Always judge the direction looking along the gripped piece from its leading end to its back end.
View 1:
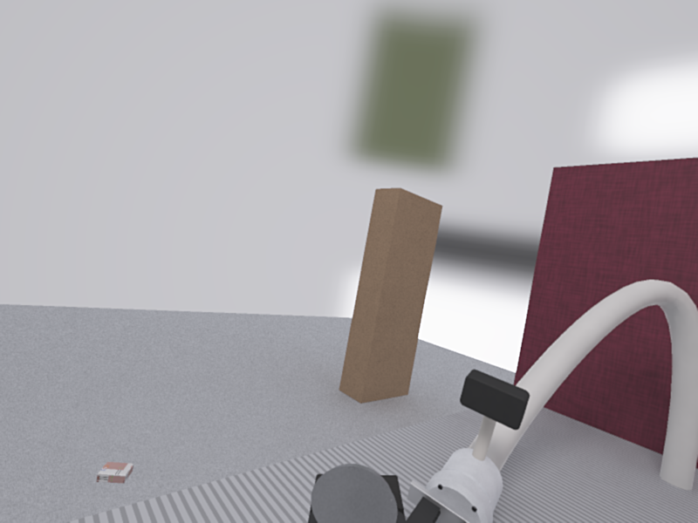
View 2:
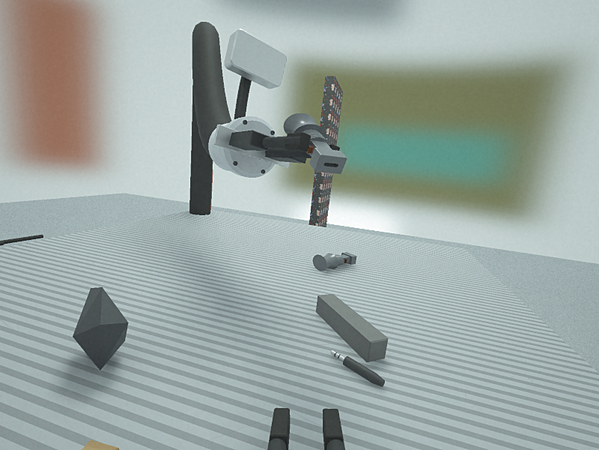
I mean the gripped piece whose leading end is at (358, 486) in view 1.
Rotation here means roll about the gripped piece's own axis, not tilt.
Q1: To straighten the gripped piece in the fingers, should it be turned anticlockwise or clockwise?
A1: clockwise
